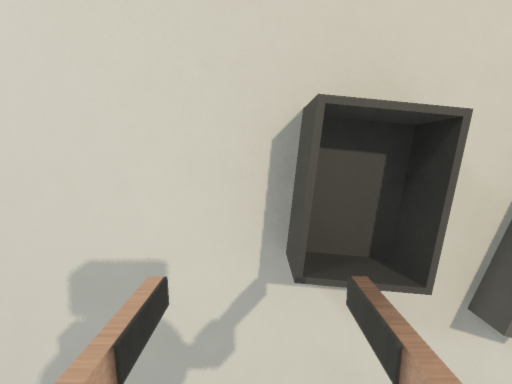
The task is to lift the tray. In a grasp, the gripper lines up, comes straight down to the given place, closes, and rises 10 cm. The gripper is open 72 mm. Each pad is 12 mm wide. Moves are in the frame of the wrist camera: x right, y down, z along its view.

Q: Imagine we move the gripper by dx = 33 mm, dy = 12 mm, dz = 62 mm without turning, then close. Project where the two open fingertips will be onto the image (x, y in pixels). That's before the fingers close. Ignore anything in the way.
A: [252, 271] and [362, 270]

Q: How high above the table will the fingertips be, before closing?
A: 14 mm

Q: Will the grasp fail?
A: Yes.
